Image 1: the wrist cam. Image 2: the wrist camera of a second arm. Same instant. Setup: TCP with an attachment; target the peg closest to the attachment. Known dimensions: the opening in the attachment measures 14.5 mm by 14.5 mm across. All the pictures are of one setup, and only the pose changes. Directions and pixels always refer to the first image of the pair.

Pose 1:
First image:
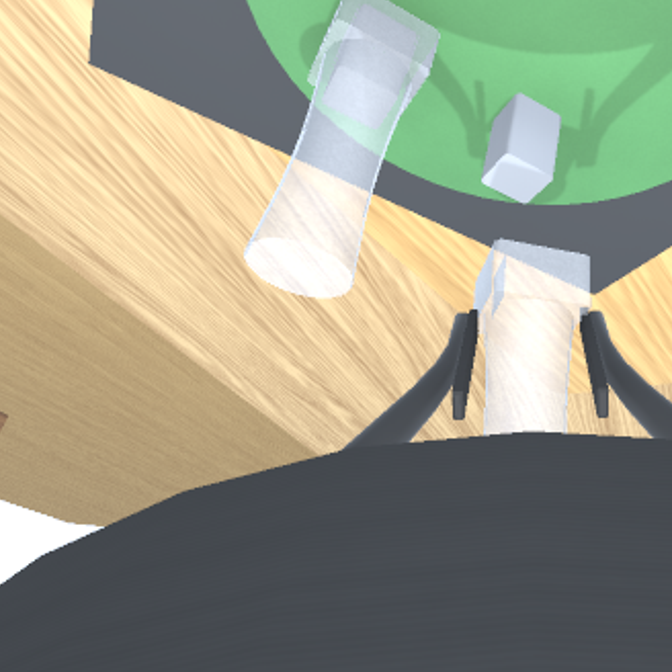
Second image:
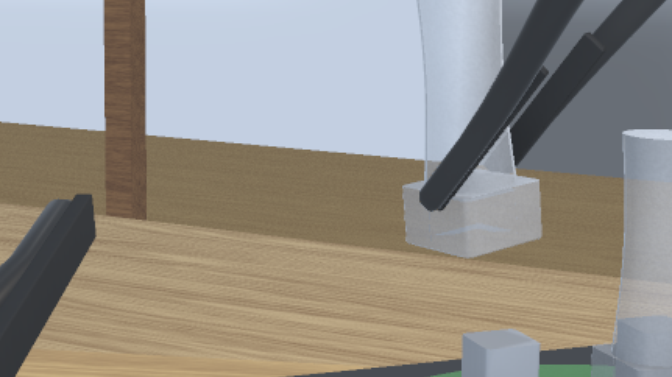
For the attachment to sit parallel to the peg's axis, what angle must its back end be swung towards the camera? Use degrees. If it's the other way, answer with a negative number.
2
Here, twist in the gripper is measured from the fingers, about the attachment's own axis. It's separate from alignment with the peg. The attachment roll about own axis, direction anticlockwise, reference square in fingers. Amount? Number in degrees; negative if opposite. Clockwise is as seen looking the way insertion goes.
-17
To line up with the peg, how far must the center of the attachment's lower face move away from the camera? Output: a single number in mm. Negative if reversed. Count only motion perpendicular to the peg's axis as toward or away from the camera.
-3.3
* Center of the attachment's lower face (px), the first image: [530, 270]
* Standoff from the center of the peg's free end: 22.9 mm

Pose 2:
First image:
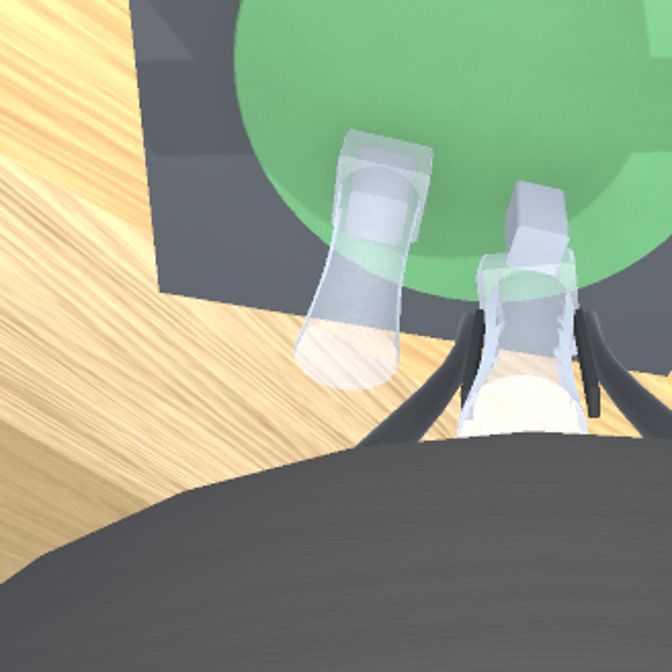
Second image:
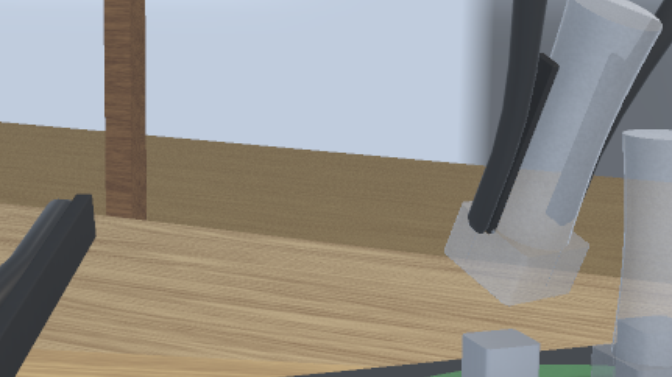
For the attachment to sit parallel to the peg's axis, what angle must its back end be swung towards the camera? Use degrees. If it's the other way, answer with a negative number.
-24
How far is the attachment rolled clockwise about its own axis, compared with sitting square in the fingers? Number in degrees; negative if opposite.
-4
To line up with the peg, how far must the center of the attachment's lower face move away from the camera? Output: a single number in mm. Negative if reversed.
-1.3
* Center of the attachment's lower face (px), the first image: [530, 294]
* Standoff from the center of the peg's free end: 14.6 mm

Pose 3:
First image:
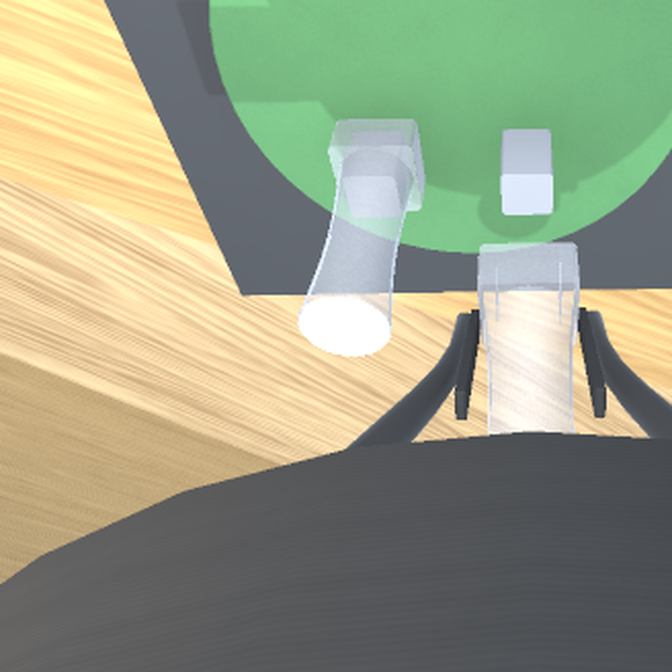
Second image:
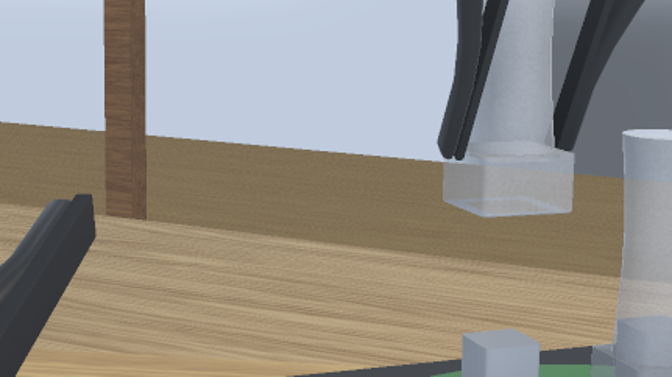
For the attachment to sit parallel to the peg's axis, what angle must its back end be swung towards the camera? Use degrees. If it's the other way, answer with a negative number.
0
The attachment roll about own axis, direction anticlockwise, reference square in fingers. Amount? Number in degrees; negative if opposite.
0
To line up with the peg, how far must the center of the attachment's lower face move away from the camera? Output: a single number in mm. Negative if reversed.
0.0
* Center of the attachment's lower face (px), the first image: [528, 276]
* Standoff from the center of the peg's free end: 30.0 mm
